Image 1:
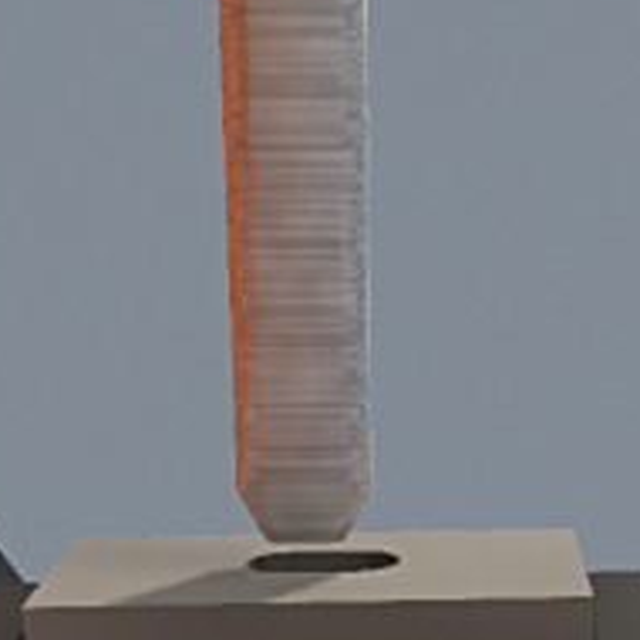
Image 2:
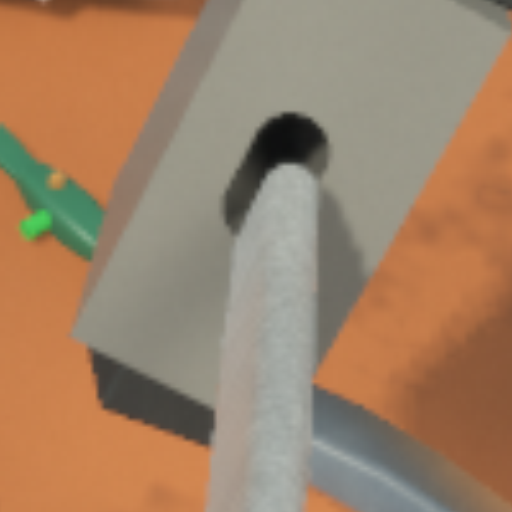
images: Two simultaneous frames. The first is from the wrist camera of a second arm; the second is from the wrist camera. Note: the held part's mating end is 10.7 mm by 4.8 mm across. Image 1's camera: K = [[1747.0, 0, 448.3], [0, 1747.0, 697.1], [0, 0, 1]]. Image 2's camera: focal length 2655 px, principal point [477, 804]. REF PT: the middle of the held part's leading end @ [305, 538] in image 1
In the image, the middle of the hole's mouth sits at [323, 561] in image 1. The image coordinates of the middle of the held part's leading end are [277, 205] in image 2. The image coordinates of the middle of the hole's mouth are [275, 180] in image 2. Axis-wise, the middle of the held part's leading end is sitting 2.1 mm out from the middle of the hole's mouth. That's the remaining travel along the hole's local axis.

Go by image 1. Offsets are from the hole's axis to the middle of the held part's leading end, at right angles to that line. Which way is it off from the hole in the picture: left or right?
Left
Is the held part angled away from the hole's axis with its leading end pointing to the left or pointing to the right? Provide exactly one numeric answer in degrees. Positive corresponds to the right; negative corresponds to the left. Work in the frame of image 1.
-1
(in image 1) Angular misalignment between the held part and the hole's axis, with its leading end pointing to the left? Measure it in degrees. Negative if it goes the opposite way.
1
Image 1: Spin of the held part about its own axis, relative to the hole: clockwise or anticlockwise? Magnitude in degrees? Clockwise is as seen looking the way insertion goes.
3° anticlockwise
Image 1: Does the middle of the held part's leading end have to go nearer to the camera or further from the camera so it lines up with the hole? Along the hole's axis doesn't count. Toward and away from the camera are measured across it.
Further
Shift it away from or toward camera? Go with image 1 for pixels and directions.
Away
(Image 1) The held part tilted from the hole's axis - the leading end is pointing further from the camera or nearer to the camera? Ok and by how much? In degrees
1° further
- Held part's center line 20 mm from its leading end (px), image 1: [299, 283]
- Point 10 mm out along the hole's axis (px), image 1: [317, 438]
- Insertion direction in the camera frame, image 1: [0.02, 0.94, 0.34]
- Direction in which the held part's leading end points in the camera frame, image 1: [-0.01, 0.94, 0.35]
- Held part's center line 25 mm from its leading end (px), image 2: [269, 317]
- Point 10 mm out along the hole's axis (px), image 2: [269, 222]
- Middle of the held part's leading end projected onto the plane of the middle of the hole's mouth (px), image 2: [278, 197]
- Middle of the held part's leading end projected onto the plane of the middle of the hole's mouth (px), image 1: [306, 564]
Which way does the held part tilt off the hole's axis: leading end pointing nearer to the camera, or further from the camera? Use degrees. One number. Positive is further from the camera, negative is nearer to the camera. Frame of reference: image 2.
1
